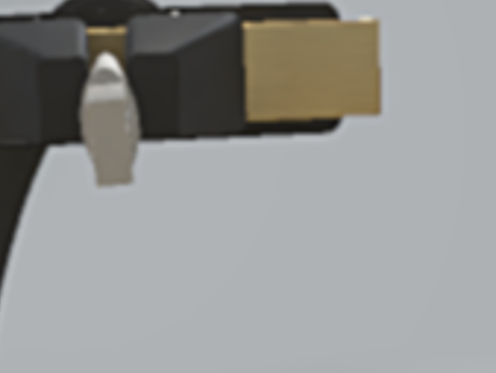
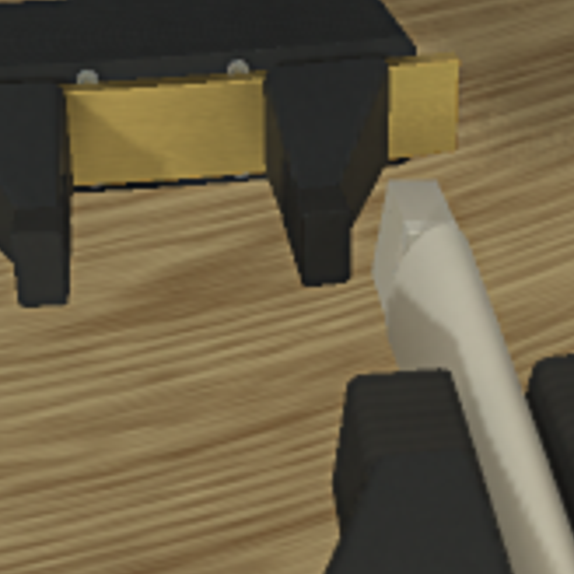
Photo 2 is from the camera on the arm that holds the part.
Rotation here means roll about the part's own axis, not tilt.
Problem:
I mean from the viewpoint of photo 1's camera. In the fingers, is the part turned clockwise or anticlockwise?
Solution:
Anticlockwise
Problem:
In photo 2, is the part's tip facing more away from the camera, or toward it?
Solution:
Away
